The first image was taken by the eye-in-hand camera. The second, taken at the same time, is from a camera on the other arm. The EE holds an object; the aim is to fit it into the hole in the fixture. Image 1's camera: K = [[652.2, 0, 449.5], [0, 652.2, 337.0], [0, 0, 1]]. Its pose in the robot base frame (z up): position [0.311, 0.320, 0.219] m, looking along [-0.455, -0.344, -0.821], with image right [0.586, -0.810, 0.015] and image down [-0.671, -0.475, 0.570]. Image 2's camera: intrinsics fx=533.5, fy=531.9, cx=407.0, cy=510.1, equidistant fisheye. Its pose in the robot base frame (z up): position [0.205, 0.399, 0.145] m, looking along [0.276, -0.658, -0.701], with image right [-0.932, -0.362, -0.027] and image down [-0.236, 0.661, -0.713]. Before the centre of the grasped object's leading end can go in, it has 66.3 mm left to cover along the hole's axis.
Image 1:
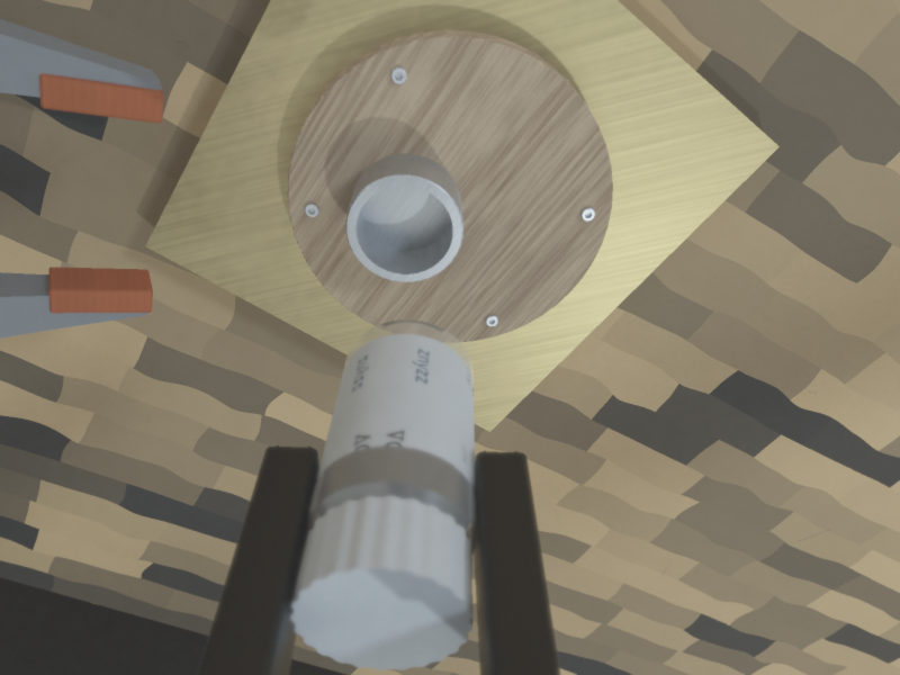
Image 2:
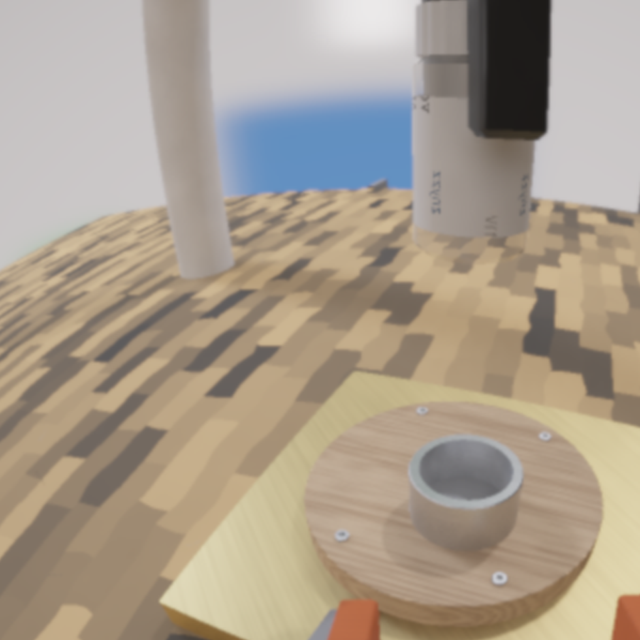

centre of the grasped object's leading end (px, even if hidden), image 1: (409,366)
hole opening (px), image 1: (404,231)
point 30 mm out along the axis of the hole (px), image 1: (399,282)
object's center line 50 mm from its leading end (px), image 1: (387,569)
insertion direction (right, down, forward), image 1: [-0.02, -0.57, 0.82]
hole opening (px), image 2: (466,468)
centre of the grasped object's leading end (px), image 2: (469,248)
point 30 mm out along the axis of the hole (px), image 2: (470,382)
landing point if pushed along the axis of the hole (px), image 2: (461,460)
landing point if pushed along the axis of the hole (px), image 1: (417,231)
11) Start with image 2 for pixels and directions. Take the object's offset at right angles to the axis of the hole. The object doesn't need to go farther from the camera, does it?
No, it doesn't.
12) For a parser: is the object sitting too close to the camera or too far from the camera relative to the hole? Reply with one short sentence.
It is too far from the camera.
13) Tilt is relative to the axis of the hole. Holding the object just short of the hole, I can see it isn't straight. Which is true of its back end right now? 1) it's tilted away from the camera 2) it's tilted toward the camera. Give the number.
2
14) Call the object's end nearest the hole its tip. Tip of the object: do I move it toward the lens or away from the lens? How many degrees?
Toward the lens, 2°
